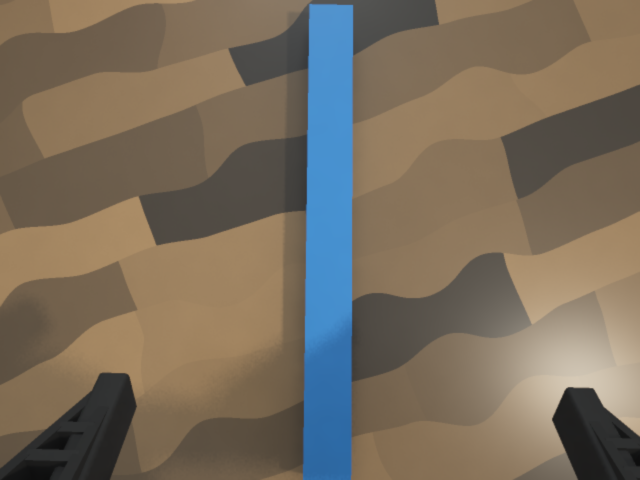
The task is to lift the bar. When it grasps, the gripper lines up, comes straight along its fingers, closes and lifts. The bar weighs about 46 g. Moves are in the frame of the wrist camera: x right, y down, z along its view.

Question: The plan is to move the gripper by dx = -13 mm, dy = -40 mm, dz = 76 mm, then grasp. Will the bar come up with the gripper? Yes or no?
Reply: Yes

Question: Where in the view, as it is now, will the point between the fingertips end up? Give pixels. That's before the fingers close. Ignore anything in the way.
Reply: (305, 237)

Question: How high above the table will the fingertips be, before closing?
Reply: 12 mm

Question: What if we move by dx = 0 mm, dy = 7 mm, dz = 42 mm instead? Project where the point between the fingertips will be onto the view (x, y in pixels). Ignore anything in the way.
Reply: (340, 378)
